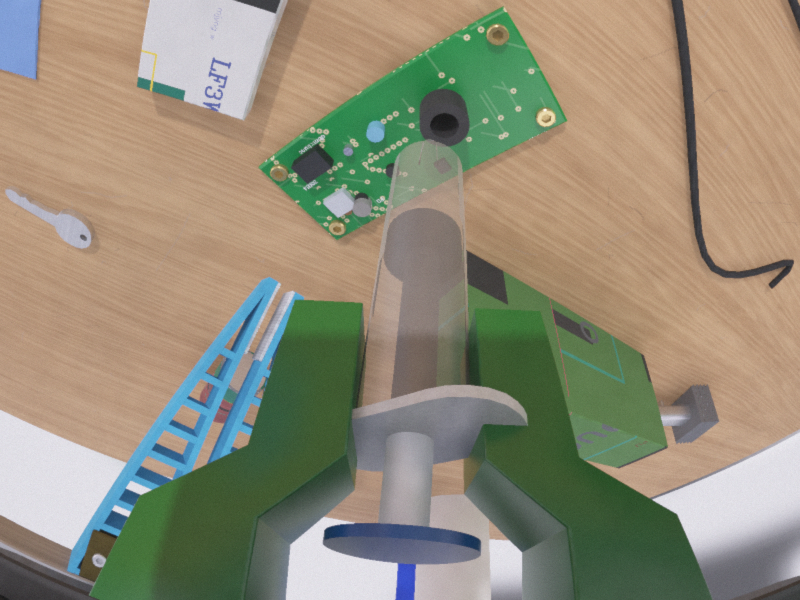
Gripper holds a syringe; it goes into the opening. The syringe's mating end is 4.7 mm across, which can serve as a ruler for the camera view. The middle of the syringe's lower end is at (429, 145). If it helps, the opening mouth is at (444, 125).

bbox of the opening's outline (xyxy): [430, 113, 458, 137]
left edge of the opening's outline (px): (430, 126)
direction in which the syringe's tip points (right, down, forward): [0.08, -0.75, 0.66]
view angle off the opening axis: 28.0°
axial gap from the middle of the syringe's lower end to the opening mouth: 10.6 mm
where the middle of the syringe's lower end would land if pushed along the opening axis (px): (428, 126)
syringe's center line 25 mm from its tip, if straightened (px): (430, 206)

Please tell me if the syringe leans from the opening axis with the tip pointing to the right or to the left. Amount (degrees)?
2.2° right

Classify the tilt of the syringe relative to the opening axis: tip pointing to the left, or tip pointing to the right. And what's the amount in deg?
2.2° right

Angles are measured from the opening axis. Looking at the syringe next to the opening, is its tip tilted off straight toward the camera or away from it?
Its tip is tilted off away from the camera.

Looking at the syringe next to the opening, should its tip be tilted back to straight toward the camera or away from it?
Its tip should be tilted back toward the camera.
